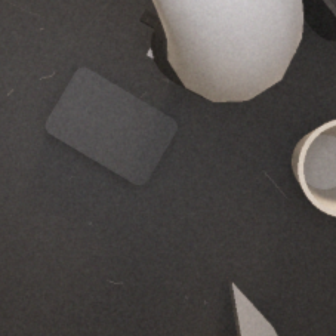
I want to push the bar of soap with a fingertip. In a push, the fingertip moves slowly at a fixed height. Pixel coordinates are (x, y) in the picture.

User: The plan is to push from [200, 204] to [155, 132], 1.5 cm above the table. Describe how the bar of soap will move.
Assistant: It slides, and turns counterclockwise by about 10° (seen from above).
